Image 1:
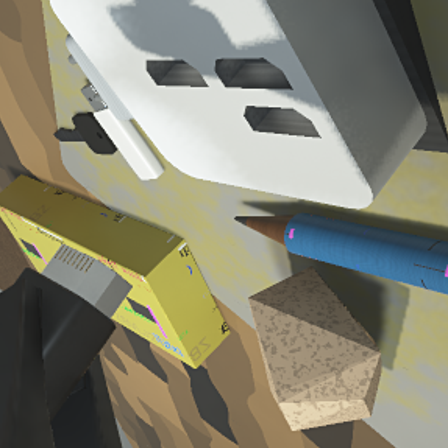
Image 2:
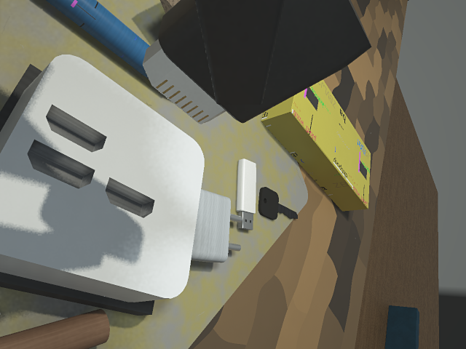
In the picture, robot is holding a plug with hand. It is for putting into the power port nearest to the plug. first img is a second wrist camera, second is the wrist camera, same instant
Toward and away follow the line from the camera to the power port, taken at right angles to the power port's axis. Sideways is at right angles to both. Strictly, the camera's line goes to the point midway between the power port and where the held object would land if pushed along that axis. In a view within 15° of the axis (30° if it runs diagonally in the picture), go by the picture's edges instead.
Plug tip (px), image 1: [92, 262]
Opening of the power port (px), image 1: [248, 73]
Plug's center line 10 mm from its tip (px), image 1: [67, 297]
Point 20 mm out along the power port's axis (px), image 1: [199, 133]
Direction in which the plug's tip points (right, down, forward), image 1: [0.58, -0.81, 0.09]
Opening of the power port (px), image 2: [61, 167]
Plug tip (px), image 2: [178, 93]
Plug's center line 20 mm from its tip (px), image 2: [243, 48]
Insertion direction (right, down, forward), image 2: [-0.77, 0.29, 0.57]
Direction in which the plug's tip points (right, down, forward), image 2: [-0.79, 0.36, 0.50]
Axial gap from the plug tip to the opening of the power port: 60.8 mm
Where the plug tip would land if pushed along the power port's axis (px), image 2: [62, 167]
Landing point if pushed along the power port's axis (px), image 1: [247, 73]
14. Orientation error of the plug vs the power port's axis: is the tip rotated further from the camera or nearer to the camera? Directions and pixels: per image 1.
Nearer
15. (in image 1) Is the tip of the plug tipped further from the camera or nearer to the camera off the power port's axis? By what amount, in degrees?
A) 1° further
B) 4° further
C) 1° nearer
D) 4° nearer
D
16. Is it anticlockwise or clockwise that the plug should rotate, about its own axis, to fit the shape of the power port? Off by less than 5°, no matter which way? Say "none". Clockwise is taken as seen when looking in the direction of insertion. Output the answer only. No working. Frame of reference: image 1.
none
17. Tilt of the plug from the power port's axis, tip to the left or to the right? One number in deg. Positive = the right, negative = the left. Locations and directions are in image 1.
-4
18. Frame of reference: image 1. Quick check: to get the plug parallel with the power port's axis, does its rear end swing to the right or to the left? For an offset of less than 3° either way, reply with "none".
Left
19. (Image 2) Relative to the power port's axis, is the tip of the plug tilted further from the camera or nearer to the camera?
Nearer
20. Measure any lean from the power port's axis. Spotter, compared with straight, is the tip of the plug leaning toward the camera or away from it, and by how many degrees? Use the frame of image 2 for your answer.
Toward the camera, 5°
